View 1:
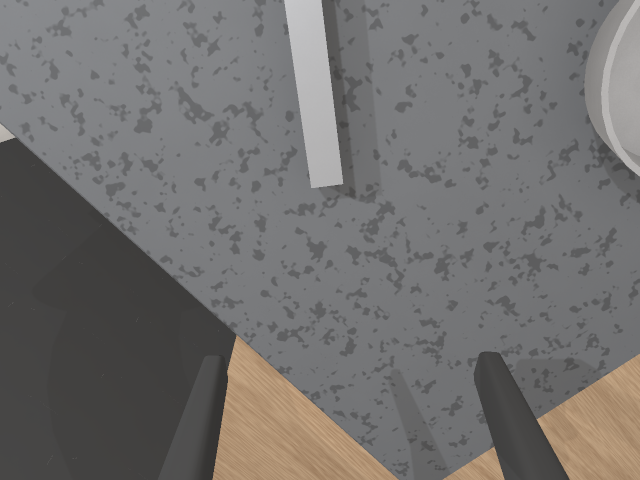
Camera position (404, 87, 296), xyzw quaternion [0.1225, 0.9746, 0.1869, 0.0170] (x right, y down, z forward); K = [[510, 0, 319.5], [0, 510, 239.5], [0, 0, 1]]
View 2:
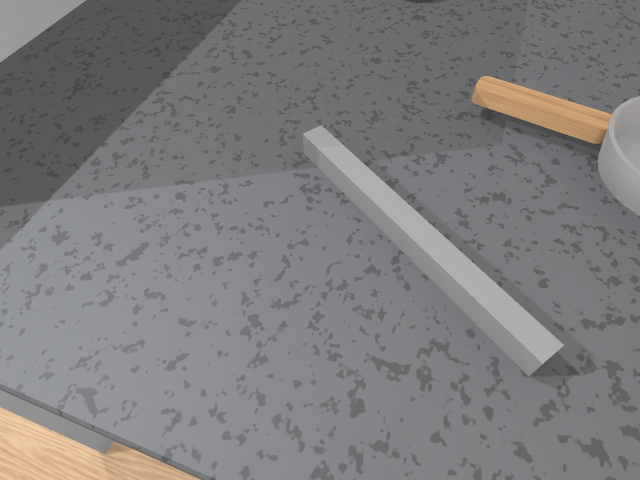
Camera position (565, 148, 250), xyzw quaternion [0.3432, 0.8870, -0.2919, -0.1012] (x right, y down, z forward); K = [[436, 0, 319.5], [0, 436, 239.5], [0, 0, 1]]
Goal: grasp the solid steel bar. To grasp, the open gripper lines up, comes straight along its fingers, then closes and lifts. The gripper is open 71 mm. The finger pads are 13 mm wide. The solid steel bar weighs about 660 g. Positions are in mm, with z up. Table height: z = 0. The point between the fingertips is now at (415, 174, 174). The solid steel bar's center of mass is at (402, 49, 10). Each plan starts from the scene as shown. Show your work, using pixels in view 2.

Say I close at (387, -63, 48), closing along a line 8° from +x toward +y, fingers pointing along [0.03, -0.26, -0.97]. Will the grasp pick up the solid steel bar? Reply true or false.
Open fingertips: (280, 124) and (343, 78)
Their height above the table: 48 mm
Way in: clear.
Between the pads: nothing. They close 27 mm short of it.
Answer: false

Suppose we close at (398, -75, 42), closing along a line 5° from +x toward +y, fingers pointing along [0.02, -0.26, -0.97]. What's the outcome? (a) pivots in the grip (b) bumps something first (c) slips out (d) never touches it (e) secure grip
Open fingertips: (258, 129) and (324, 84)
Their height above the table: 42 mm
Way in: clear.
Between the pads: nothing. They close 77 mm to the side of it.
Answer: d
